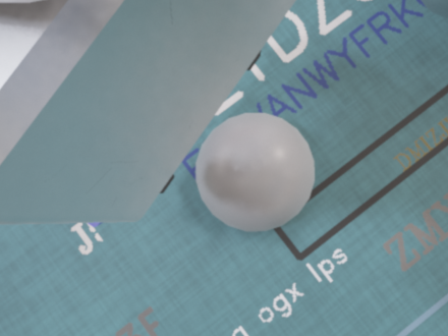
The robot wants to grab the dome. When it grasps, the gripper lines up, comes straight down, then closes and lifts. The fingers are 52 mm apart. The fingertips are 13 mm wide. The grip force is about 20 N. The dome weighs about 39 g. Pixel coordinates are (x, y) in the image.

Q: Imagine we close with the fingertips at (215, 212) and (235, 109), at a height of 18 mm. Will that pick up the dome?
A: No
